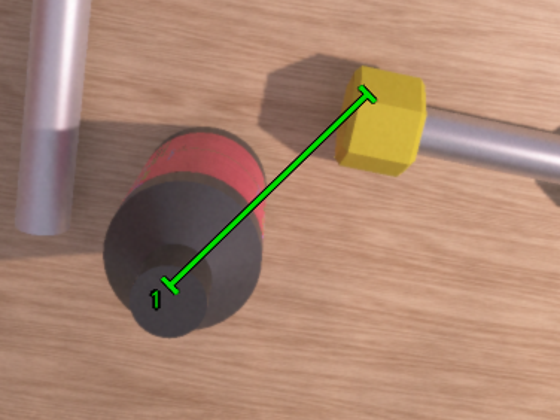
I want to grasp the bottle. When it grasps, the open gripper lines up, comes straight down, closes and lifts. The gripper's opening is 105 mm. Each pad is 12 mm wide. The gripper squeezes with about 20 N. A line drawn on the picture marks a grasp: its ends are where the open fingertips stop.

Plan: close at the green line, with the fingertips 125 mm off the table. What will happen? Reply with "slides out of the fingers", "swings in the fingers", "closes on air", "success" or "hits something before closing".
hits something before closing
